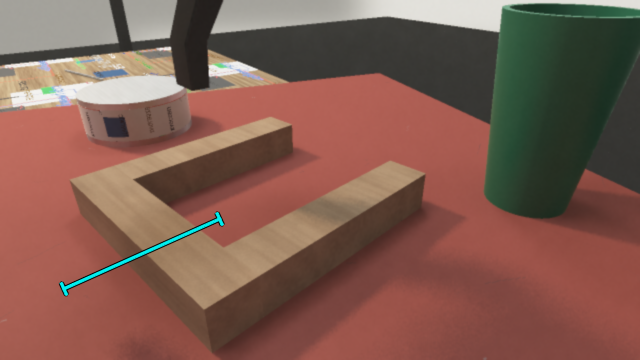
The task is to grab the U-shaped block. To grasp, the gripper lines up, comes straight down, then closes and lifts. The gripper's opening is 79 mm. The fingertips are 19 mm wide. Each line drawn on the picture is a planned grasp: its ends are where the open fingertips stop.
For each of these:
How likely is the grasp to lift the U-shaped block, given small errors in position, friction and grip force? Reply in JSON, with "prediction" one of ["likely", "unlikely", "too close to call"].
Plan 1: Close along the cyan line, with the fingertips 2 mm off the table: {"prediction": "likely"}
